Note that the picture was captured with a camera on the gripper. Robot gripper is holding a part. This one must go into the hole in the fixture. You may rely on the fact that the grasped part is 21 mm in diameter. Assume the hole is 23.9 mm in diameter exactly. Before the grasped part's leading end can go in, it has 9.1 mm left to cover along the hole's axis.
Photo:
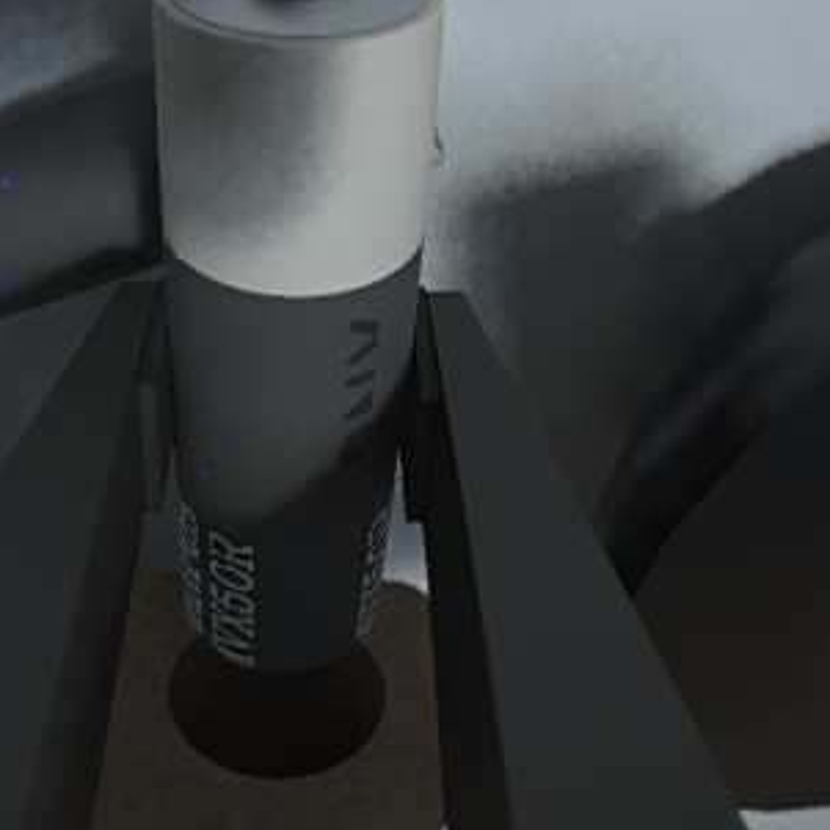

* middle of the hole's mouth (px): (277, 690)
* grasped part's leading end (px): (281, 594)
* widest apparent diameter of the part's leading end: 193 px
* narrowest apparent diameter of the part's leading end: 149 px
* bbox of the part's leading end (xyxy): [184, 523, 377, 672]
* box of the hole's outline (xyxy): [168, 611, 385, 779]
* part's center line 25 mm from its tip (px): (287, 437)
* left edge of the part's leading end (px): (184, 589)
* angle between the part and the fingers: 86 deg
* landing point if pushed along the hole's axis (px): (278, 644)
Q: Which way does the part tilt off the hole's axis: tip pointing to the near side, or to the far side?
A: far side
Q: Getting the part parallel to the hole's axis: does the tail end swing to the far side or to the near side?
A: far side
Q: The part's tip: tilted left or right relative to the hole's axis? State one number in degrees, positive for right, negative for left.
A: 0
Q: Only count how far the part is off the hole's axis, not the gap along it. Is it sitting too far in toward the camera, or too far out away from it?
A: Too far out away from it
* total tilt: 4 deg
